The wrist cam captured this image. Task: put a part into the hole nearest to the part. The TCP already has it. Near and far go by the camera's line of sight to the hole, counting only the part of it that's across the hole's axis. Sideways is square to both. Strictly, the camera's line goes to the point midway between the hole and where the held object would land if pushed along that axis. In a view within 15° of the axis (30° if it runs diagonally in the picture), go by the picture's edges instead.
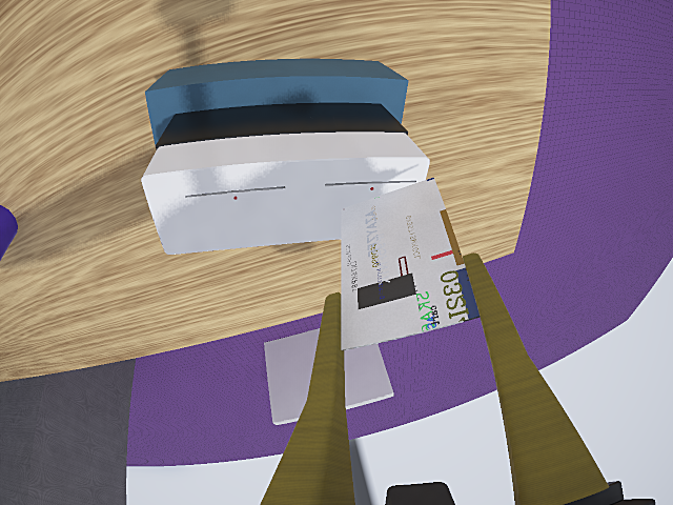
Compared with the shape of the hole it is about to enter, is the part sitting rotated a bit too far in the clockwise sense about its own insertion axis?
No
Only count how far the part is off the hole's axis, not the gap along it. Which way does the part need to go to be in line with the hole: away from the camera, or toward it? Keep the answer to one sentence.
It needs to go toward the camera.
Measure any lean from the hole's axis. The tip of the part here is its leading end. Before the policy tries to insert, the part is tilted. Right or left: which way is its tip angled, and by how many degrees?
Right, 12 degrees
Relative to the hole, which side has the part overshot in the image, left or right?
Right
